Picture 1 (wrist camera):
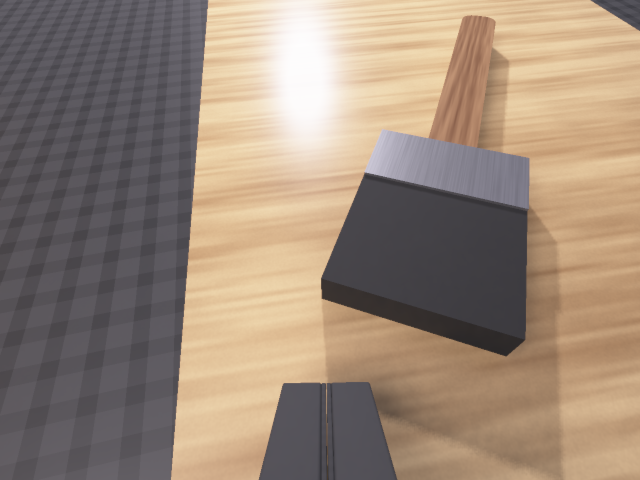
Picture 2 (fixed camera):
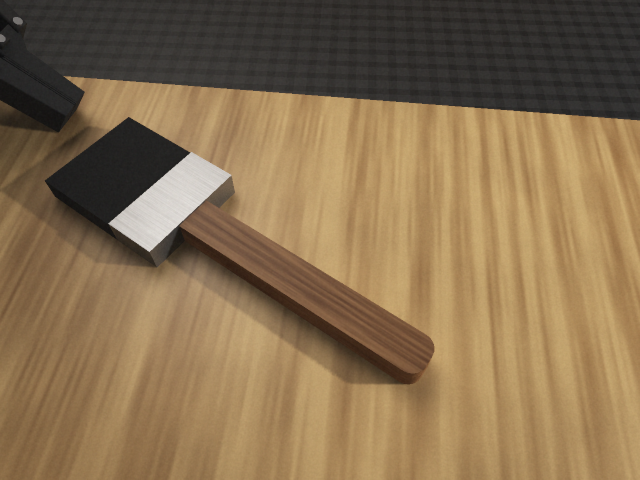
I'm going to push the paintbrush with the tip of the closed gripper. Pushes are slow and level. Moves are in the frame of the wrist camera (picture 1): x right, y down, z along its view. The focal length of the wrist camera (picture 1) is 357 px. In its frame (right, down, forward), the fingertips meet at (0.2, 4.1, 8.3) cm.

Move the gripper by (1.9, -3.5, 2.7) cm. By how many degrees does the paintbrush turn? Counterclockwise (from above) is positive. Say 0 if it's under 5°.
0

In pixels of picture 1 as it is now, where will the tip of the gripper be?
(386, 258)
